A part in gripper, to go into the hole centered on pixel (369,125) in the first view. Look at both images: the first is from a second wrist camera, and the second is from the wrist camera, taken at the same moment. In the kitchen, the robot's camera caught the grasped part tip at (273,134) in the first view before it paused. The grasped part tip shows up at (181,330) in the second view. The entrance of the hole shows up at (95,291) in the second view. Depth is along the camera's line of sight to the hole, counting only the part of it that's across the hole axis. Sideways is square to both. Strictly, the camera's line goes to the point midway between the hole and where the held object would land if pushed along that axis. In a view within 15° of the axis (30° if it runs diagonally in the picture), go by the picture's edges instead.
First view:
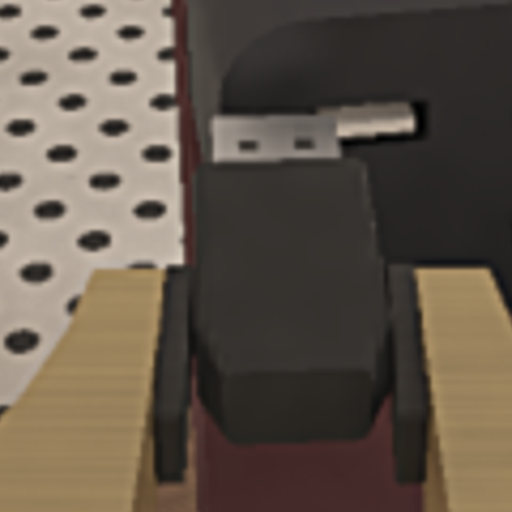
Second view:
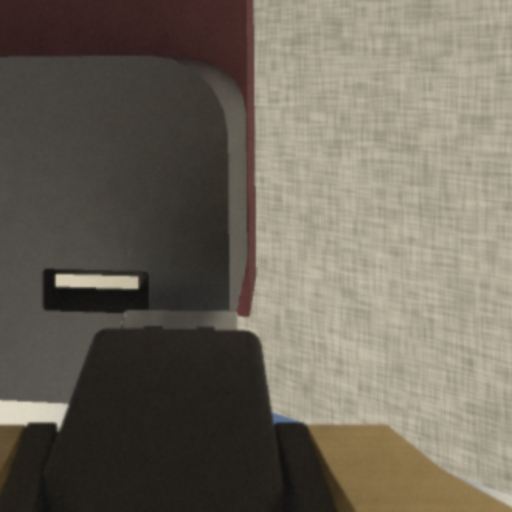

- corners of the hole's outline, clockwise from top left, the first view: (309,110), (429,99), (428,139), (309,150)
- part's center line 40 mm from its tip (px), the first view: (296,394)
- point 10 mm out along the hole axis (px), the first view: (388,181)
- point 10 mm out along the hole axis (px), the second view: (73,317)
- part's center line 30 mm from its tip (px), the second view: (166,483)
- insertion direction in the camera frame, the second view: [0.15, 0.00, 0.99]
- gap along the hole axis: 4.3 mm
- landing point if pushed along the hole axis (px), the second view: (186,318)
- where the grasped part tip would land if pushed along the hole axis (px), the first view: (267,111)
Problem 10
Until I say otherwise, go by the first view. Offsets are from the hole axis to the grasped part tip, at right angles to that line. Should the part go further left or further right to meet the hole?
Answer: right
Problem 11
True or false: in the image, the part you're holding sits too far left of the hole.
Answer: True
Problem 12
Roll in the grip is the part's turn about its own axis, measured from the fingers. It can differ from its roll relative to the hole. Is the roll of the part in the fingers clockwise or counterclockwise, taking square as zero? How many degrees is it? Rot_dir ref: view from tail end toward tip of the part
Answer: counterclockwise, 0.3 deg
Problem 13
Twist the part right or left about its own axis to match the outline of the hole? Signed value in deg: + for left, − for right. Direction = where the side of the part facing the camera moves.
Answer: 0.6
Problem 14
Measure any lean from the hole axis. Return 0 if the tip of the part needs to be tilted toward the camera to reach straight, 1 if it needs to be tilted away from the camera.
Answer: 0
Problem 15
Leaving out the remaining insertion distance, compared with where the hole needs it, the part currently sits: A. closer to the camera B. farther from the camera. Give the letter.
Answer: A
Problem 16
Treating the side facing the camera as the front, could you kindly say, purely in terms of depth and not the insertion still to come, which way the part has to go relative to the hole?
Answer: Toward the back
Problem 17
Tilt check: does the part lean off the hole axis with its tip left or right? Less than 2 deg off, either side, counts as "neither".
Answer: right
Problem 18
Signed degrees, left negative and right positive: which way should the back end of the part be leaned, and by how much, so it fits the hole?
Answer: +4.5°
